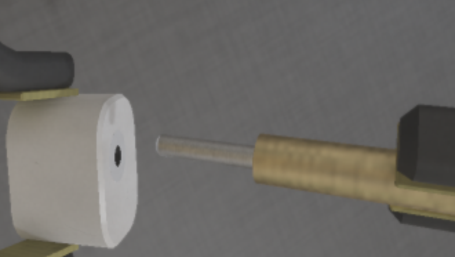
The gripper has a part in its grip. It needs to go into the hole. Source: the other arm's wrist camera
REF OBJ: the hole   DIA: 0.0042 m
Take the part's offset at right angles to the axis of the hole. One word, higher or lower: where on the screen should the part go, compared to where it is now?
lower
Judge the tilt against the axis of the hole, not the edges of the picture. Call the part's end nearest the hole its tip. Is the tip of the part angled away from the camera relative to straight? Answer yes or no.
yes
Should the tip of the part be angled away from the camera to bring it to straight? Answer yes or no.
no
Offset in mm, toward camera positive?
5.4 mm
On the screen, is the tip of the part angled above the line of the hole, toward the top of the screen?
Yes
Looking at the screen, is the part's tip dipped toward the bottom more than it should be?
No
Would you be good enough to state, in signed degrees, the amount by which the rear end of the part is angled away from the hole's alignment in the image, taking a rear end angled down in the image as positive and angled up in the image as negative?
+6°
